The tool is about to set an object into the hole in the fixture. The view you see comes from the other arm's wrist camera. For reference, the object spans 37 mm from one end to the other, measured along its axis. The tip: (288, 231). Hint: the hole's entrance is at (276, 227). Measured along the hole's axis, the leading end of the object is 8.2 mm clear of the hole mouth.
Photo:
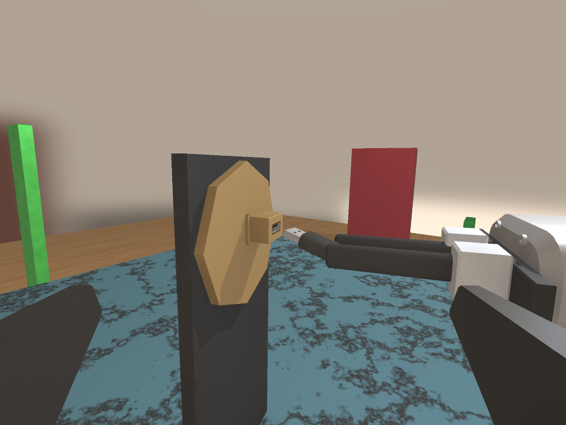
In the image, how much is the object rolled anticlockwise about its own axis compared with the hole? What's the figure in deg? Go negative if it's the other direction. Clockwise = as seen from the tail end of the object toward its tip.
0.0
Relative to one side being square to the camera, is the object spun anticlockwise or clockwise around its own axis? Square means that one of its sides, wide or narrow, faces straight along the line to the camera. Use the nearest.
Anticlockwise
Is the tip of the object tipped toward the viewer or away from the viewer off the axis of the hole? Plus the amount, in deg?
Away, 10.3°
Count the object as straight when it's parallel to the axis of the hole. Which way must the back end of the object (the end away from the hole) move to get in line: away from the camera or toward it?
Away from the camera
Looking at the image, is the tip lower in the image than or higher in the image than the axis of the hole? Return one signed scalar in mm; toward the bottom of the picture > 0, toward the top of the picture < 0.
+1.8
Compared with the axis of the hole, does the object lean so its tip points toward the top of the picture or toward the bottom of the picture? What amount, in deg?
Up, 16.3°
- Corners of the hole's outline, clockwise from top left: (272, 225), (279, 222), (279, 229), (272, 233)
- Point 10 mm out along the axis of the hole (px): (291, 229)
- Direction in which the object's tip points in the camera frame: [-0.80, -0.33, 0.50]
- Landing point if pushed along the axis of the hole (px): (276, 230)
